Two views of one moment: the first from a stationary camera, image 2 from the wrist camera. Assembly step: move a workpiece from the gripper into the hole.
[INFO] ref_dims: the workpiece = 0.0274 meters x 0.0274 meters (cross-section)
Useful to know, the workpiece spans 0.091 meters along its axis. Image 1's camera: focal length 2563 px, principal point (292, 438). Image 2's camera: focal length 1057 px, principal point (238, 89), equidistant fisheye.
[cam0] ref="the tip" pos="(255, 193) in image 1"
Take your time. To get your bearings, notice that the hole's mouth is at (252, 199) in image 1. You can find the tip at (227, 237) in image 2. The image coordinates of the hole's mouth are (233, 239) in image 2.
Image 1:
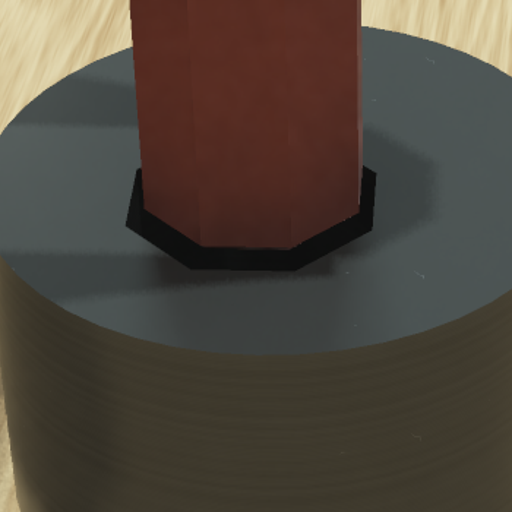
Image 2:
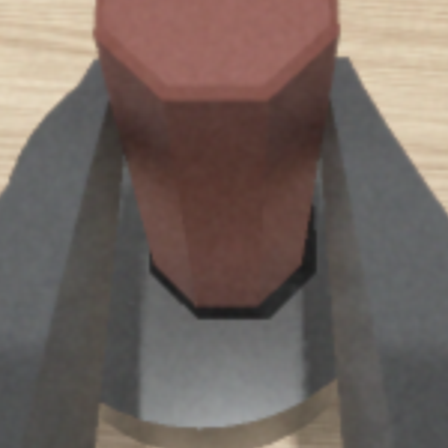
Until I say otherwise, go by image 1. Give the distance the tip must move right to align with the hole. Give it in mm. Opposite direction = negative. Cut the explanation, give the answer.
-0.4
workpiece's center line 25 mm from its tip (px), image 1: (248, 24)
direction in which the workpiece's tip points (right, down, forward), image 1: [0.02, 0.77, 0.63]
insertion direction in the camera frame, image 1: [0.03, 0.77, 0.63]
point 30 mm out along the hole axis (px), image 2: (231, 182)
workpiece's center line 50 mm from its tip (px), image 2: (222, 131)
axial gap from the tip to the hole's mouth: 0.2 mm
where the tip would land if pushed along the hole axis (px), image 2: (227, 238)
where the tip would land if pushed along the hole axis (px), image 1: (255, 194)
